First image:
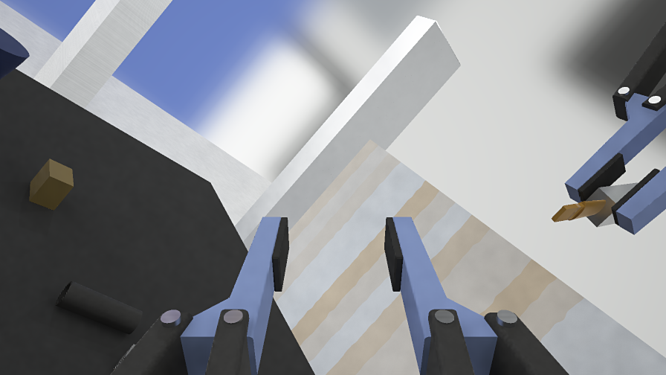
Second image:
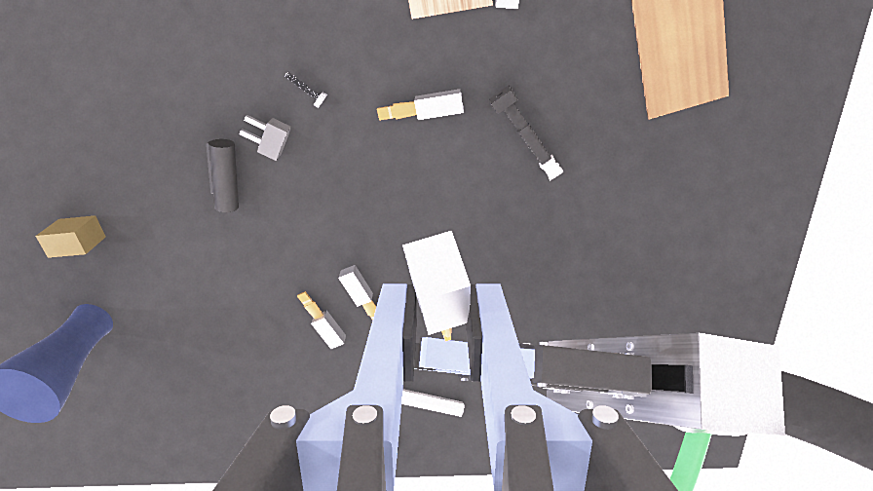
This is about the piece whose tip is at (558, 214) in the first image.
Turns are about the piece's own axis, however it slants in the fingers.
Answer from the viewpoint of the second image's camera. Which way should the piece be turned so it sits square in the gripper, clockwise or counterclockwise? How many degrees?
17 degrees clockwise
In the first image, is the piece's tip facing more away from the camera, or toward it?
toward
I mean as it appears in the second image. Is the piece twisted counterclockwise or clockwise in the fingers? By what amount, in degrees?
17 degrees counterclockwise
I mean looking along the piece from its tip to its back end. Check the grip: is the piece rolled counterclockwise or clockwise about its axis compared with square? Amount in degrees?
17 degrees clockwise
